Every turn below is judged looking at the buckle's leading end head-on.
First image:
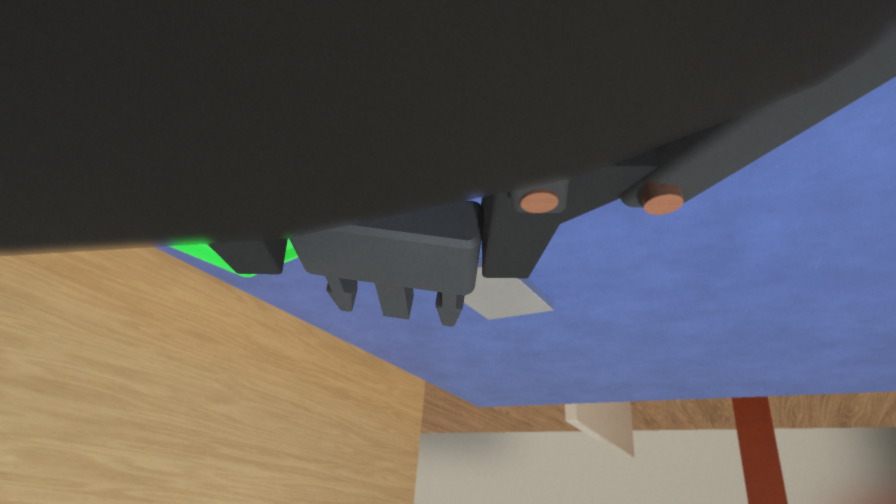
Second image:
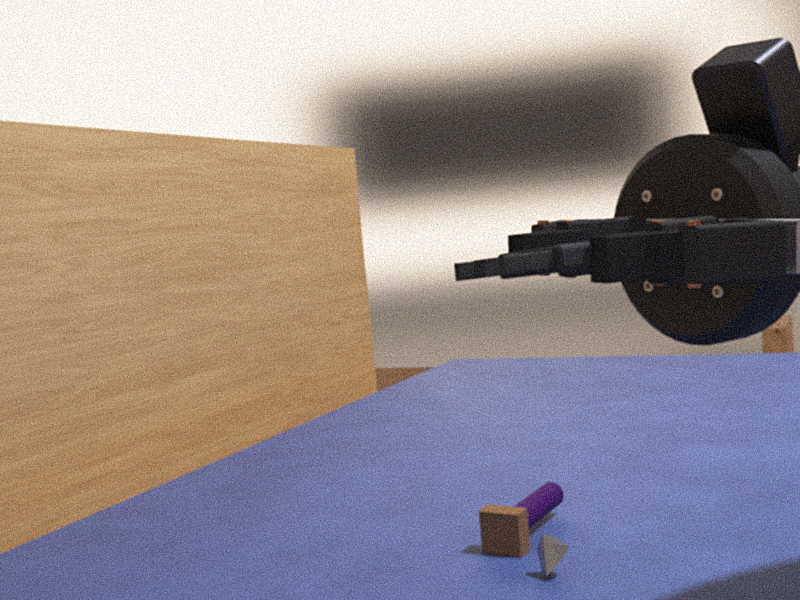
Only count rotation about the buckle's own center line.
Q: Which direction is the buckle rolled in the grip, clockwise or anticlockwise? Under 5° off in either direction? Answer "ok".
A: Anticlockwise

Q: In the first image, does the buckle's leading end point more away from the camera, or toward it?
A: Away

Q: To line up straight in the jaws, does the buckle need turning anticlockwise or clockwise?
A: Clockwise
